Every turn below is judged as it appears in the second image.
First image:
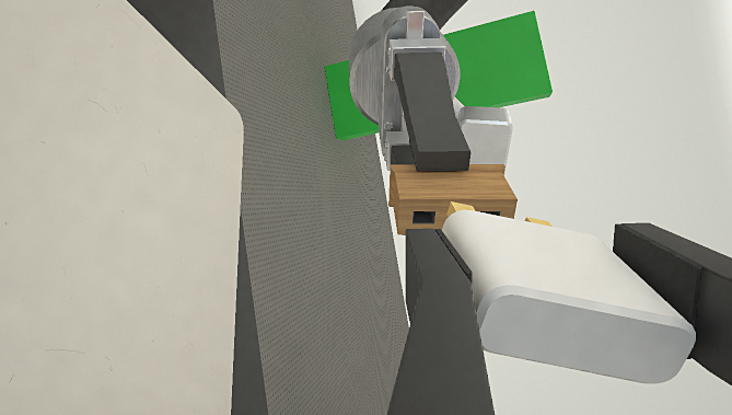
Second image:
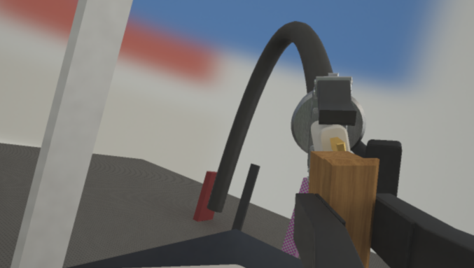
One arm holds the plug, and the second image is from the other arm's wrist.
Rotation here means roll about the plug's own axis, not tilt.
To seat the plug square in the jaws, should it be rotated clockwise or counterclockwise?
clockwise
